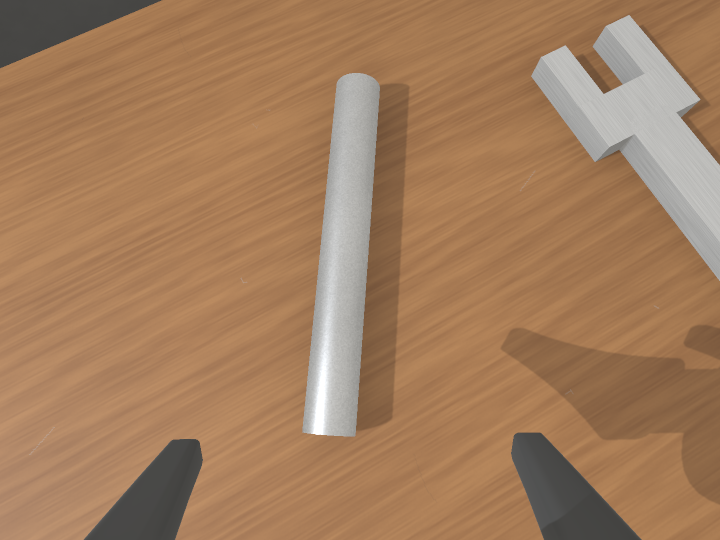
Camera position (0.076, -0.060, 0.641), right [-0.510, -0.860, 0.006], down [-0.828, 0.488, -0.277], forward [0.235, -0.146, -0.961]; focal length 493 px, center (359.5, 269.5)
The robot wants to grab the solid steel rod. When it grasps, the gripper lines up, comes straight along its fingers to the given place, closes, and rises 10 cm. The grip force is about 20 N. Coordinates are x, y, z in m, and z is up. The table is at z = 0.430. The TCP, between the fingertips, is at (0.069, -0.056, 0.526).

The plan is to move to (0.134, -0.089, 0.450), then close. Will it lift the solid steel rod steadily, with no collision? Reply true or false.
false

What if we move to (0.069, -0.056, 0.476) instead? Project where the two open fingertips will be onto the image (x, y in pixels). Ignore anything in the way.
(249, 439) and (464, 434)

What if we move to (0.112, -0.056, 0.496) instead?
(169, 312) and (398, 308)
